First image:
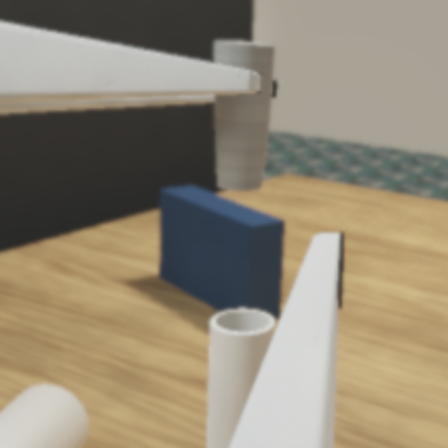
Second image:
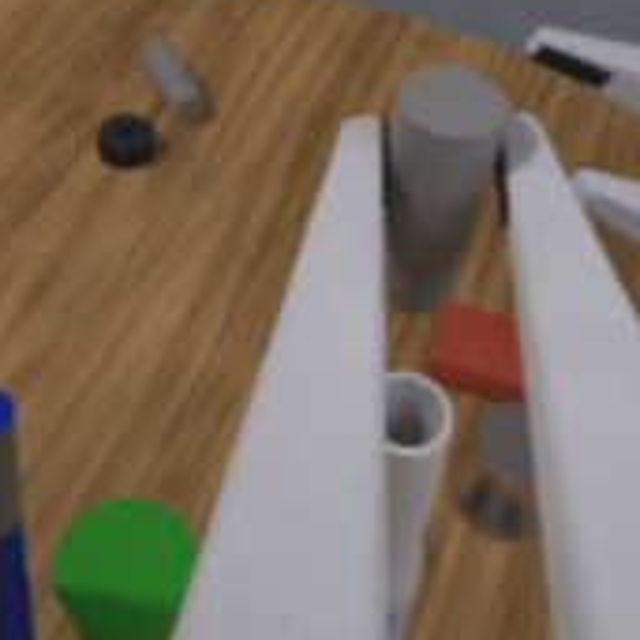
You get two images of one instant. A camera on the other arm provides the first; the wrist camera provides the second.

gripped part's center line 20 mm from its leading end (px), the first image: (242,116)
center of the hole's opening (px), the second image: (405,411)
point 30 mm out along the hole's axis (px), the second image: (429,305)
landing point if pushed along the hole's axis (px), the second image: (384,425)

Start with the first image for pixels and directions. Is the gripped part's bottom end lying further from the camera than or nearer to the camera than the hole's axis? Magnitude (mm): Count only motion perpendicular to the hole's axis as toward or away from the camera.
5.0 mm further
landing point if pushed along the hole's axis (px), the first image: (235,314)
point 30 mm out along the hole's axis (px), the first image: (246,220)
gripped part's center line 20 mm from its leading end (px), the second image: (432,199)
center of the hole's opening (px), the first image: (243,320)
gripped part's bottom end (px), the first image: (240,185)
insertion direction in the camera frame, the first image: [-0.06, 0.98, 0.18]
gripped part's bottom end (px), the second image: (414,285)

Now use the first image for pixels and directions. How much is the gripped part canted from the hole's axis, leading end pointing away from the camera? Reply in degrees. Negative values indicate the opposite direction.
0
